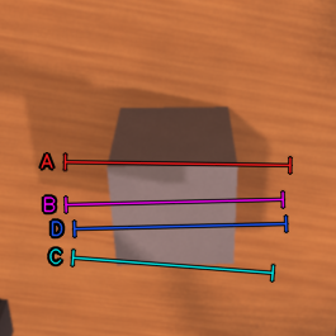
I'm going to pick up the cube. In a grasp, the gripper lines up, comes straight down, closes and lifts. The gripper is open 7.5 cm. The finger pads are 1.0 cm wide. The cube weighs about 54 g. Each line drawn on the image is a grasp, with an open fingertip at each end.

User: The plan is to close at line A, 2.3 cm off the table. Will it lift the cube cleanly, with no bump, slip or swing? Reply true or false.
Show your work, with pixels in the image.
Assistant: Open fingertips: (65, 162) and (290, 165)
Way in: clear.
The fingers overlap it by 1.6 cm from their tips.
Width at the pads: 3.8 cm
Once gripped, the pads press on it head-on.
Weight: about 54 g
Center of mass: (174, 182), 1.0 cm horizontally from the middle of where it's gripped
The pads can hold that.
Answer: true
